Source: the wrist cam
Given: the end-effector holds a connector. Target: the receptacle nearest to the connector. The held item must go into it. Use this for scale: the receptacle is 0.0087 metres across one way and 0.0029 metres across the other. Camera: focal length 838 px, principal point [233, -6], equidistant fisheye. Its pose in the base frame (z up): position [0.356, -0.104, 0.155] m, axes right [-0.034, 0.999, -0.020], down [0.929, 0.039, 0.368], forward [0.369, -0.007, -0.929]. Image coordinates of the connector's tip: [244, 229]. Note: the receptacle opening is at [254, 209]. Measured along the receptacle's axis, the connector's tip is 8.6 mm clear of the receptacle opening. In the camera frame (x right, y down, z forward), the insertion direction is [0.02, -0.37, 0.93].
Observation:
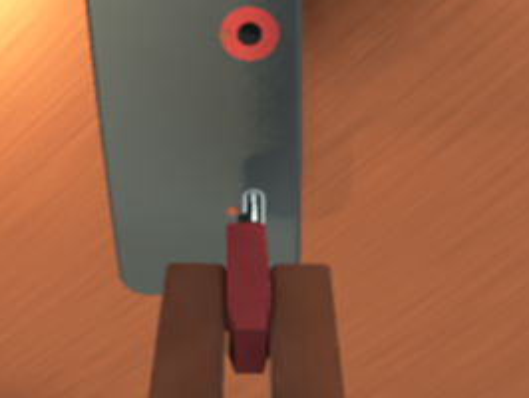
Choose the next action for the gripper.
Tilt the connector's tail end 2 degrees left, pivoting on its leading end. Shift the connector 1.8 mm right and 1.8 mm to the far side. Then guide it straight in.
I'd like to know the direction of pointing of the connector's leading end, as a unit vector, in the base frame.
[-0.01, -0.04, -1.00]
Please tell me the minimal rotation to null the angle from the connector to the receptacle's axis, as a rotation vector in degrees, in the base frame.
[2, -1, 0]
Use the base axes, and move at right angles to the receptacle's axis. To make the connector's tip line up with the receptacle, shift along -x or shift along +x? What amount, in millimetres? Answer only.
1.7 mm +x
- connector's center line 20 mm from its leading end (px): [247, 303]
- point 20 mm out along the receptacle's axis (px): [254, 277]
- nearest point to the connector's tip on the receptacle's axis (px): [254, 237]
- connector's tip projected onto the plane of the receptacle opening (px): [245, 202]
